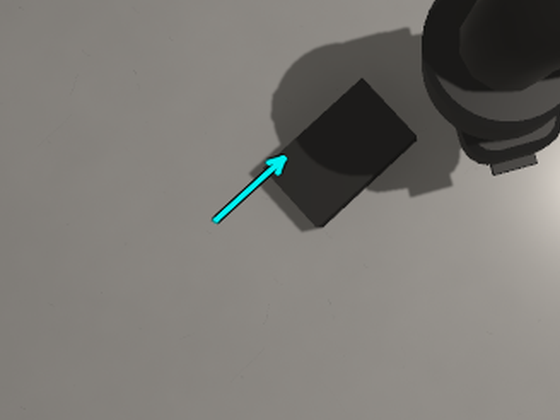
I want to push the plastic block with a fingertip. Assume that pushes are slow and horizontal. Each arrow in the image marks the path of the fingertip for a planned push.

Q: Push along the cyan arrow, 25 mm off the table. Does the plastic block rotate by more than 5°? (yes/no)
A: yes
